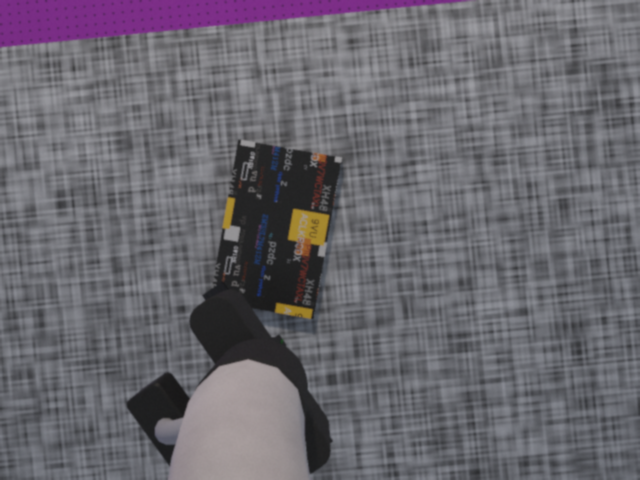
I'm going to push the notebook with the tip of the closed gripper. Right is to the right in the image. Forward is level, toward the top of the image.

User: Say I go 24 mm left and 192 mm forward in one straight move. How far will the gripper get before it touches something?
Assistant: About 19 mm
